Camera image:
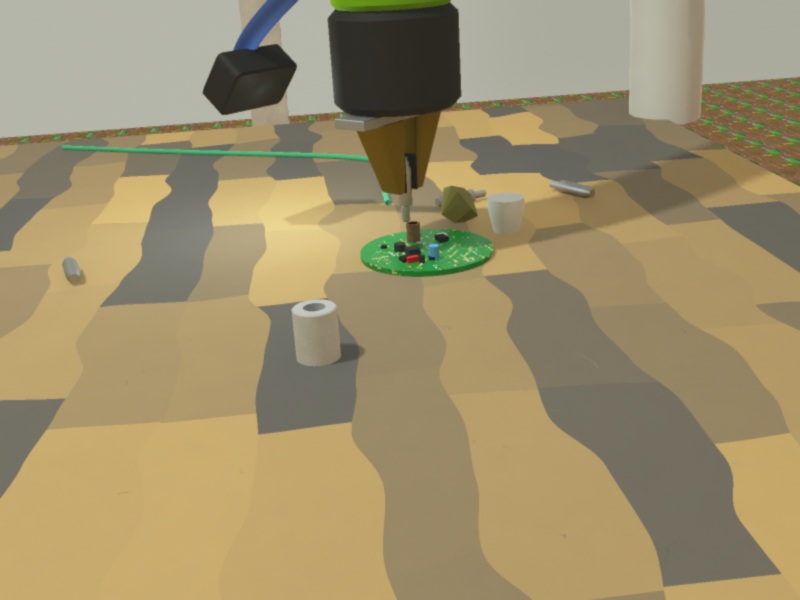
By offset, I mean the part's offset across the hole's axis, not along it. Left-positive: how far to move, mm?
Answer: -4.2 mm
